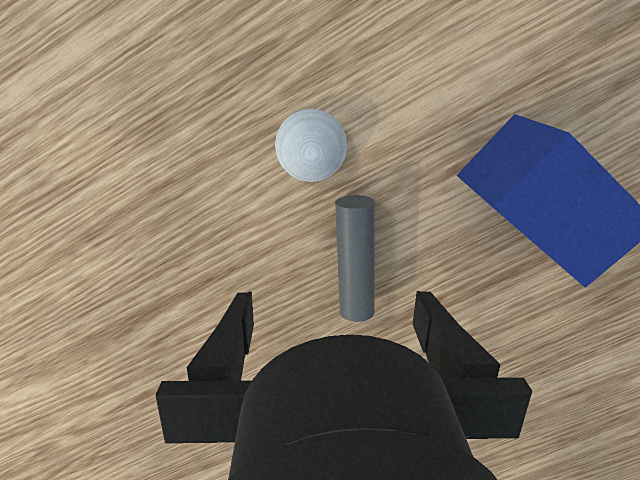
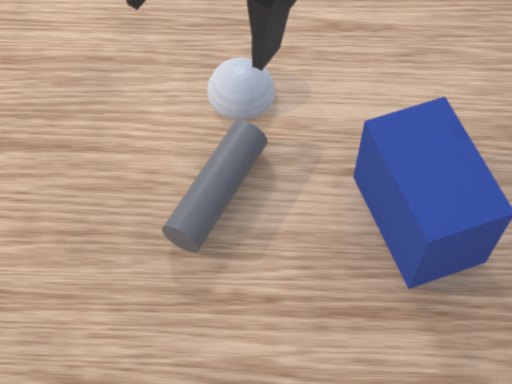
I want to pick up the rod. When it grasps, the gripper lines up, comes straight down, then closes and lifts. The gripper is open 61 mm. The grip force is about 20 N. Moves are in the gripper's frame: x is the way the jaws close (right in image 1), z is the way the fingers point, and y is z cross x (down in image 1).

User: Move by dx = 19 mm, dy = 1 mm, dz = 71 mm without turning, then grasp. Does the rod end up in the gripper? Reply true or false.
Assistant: false

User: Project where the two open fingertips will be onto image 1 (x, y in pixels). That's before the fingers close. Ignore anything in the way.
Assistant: (304, 234) and (418, 234)

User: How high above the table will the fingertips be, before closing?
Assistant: 26 mm

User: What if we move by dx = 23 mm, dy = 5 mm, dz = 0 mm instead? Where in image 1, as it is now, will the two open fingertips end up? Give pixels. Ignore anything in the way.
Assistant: (313, 318) and (471, 317)

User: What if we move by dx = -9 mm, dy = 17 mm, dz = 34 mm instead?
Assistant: (243, 297) and (374, 297)

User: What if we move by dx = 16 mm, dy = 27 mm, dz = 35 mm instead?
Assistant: (297, 314) and (424, 313)

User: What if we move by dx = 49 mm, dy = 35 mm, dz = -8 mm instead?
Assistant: (378, 394) and (531, 392)

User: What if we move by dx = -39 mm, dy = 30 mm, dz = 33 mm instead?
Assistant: (181, 322) and (310, 321)

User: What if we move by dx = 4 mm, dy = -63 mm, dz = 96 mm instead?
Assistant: (275, 102) and (392, 103)

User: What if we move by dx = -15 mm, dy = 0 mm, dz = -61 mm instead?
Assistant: (160, 449) and (408, 445)

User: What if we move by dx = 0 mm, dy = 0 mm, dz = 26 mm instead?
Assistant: (260, 273) and (400, 273)
